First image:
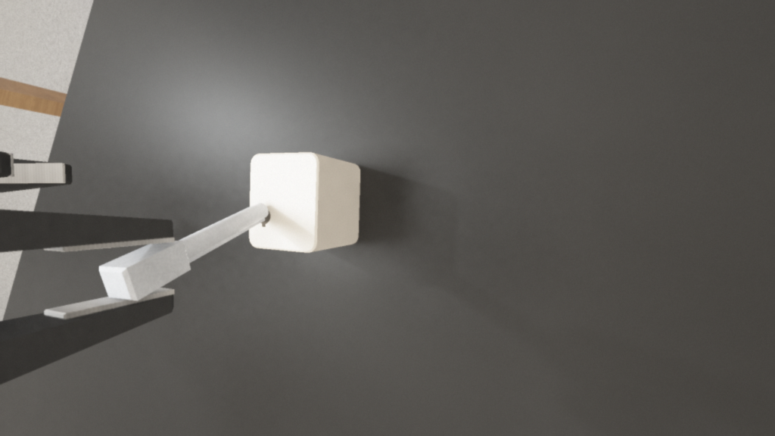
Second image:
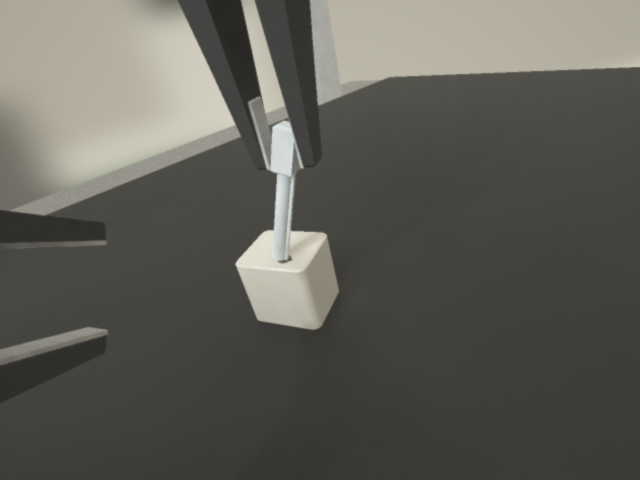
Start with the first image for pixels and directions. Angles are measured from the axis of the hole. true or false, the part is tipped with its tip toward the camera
false

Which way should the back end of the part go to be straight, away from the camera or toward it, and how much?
Away from the camera, 5.0 degrees.

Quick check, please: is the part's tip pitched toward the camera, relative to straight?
No

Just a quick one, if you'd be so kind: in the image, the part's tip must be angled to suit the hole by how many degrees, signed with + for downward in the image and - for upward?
+17.4°

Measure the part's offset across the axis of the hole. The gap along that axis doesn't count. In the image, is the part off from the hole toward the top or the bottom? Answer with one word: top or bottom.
top

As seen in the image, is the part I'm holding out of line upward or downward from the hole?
upward

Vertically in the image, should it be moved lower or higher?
Lower
